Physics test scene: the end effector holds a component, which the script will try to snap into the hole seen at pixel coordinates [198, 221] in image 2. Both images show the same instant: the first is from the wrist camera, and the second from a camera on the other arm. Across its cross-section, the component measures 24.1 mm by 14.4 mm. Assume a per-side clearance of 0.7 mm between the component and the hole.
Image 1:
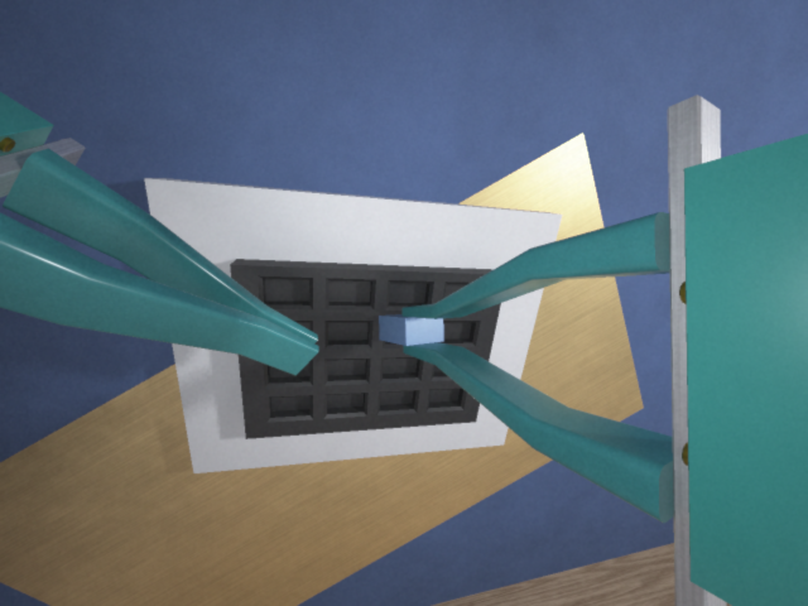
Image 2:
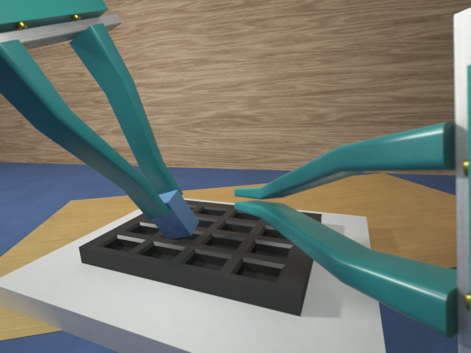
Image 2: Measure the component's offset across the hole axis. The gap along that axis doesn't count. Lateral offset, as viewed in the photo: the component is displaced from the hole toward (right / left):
Left
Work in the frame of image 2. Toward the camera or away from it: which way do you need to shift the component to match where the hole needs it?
Away
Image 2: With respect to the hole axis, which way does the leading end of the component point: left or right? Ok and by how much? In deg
26° right
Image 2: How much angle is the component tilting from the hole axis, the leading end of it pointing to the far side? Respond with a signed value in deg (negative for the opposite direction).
8
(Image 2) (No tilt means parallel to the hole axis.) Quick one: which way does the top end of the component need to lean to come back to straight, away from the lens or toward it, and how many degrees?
Away from the lens, 8°
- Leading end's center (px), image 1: (396, 326)
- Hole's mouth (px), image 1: (401, 370)
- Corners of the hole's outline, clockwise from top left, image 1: (384, 360), (421, 359), (418, 379), (382, 380)
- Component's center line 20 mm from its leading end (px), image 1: (414, 328)
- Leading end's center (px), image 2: (183, 230)
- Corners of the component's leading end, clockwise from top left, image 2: (175, 225), (199, 221), (191, 235), (166, 239)
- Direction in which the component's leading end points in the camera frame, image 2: [0.44, 0.80, 0.41]
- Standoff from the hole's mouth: 9.1 mm
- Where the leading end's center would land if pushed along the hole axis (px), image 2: (184, 241)
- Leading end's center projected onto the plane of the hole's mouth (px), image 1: (394, 320)
